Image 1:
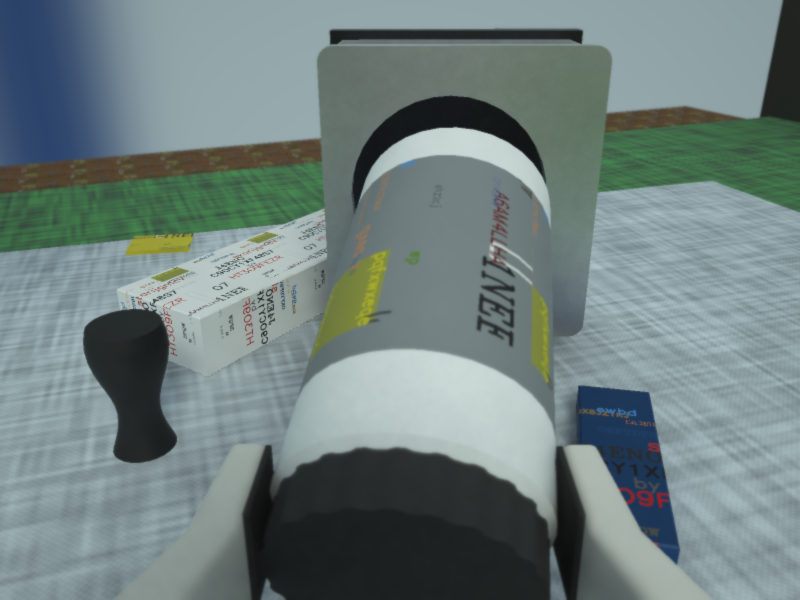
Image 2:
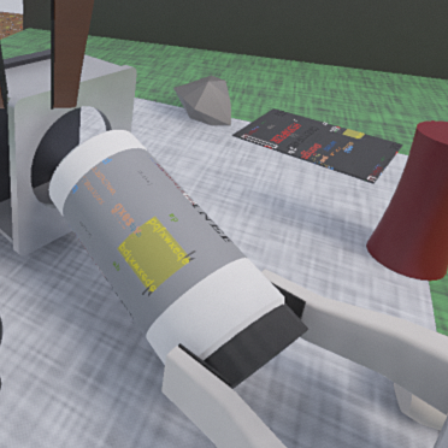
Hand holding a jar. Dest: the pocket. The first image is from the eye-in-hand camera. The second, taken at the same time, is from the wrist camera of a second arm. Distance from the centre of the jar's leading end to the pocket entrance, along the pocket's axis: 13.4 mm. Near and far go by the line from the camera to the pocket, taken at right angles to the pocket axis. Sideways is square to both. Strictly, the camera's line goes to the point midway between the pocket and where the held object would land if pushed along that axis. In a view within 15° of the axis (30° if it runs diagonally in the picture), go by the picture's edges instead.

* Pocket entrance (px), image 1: [448, 195]
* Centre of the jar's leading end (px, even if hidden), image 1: [455, 207]
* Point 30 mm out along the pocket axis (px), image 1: [453, 224]
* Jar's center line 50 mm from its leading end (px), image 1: [439, 319]
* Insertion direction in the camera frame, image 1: [0.01, -0.41, 0.91]
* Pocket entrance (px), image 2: [74, 159]
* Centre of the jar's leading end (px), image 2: [92, 167]
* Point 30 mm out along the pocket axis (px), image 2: [111, 180]
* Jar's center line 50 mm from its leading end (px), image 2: [146, 235]
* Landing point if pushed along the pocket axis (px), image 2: [76, 158]
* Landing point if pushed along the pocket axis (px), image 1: [453, 195]
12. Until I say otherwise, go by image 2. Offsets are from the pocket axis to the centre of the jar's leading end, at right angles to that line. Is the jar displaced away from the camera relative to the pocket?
Yes
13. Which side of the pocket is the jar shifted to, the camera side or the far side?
The far side, 1.1 mm.
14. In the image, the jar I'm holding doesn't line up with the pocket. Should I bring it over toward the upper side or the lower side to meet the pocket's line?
lower
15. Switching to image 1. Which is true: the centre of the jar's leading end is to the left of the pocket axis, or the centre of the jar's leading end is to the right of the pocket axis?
Right
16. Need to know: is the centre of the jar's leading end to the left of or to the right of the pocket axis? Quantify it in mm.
Right, 1.4 mm
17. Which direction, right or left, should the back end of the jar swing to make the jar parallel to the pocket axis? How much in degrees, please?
Right, 10°
